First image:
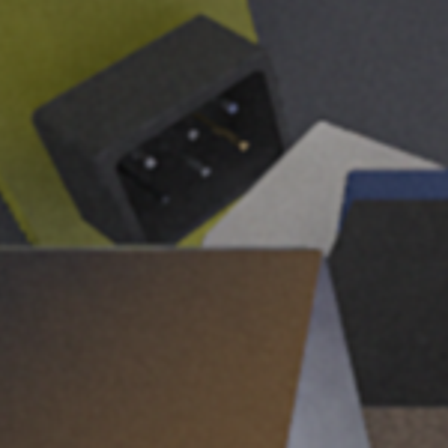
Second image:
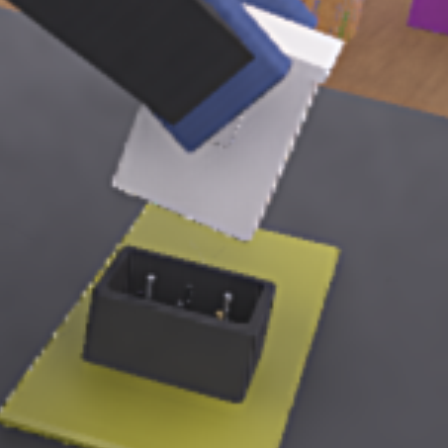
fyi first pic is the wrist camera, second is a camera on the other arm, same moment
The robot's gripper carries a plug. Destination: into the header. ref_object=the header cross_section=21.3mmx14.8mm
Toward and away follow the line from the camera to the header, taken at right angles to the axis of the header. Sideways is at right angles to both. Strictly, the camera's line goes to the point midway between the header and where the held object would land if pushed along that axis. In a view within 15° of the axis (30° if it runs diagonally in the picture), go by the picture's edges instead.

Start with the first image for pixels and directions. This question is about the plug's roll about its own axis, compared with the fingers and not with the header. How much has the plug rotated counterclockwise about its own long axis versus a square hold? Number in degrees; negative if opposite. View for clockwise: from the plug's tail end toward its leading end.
0

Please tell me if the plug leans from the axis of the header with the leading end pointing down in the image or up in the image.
down

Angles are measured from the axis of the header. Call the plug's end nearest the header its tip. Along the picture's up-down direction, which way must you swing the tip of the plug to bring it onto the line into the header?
Upward

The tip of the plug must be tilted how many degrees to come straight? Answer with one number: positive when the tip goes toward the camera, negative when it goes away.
-4°

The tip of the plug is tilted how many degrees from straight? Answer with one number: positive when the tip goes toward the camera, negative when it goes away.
+4°

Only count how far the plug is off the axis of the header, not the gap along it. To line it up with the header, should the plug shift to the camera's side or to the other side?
the other side

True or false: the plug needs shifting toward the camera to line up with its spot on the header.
False

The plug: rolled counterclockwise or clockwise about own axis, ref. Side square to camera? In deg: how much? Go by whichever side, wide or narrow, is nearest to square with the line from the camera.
clockwise, 33 degrees

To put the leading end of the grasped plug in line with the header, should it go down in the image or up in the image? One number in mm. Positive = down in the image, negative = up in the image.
-1.6

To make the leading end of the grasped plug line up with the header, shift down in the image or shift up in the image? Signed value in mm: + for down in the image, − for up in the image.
-1.6
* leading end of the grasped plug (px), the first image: (277, 221)
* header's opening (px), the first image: (207, 159)
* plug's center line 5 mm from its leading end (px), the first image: (313, 237)
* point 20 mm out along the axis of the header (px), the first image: (326, 236)
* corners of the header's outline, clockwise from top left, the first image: (111, 162), (263, 64), (286, 156), (152, 253)
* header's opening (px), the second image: (186, 285)
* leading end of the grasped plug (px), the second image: (189, 197)
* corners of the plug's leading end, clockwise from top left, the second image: (136, 154), (266, 208), (248, 245), (109, 186)
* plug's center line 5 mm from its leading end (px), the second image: (201, 167)
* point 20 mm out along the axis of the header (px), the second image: (209, 162)
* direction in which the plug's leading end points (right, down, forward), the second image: [-0.27, 0.85, 0.45]
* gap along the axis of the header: 14.0 mm
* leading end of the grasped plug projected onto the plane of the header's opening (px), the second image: (174, 282)
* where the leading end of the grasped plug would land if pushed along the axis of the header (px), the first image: (195, 167)
